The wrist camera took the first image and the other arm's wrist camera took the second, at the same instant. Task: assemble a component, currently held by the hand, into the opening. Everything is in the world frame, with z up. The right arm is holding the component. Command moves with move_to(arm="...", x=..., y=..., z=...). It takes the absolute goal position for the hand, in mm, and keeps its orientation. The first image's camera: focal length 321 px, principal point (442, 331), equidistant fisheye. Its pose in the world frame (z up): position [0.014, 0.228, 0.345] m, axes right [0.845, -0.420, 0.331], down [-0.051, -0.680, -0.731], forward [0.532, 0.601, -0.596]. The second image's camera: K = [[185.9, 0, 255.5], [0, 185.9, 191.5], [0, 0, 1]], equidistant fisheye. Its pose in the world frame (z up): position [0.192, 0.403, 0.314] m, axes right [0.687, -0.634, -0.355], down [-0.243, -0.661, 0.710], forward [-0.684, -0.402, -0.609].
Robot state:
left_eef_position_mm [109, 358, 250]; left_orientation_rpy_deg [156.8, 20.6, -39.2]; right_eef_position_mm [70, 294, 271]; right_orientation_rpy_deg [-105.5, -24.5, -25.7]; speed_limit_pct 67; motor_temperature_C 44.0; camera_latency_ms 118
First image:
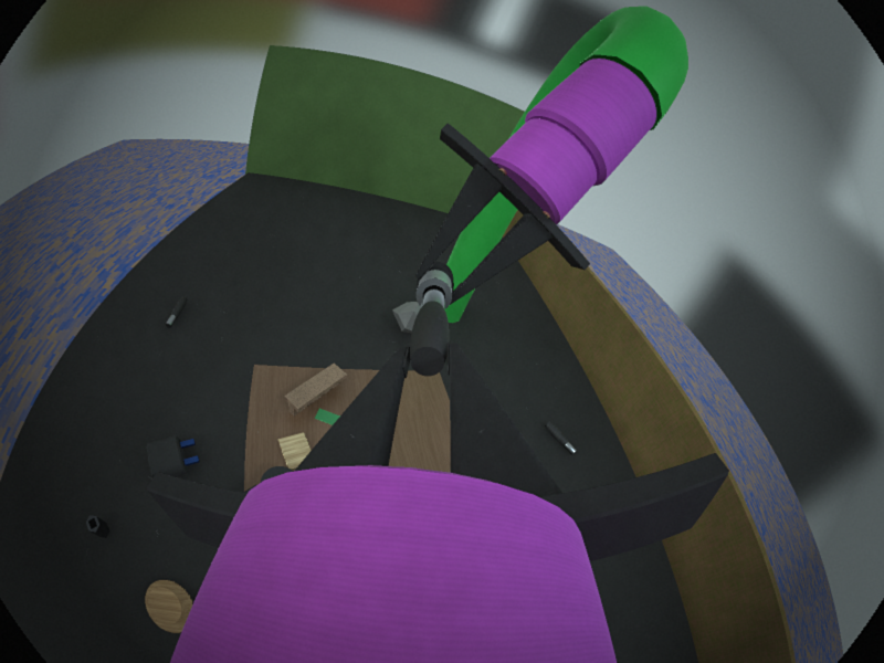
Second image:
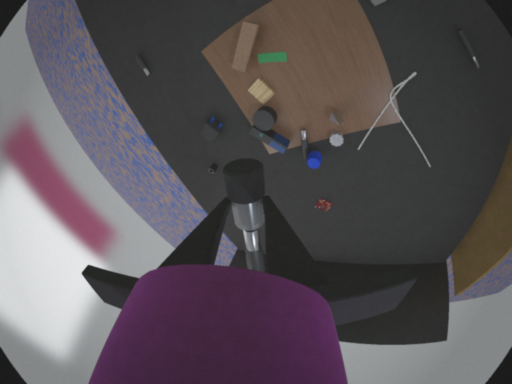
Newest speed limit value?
67%
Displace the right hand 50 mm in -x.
move_to(arm="right", x=20, y=294, z=271)
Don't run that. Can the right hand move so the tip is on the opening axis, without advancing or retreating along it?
move_to(arm="right", x=70, y=294, z=271)
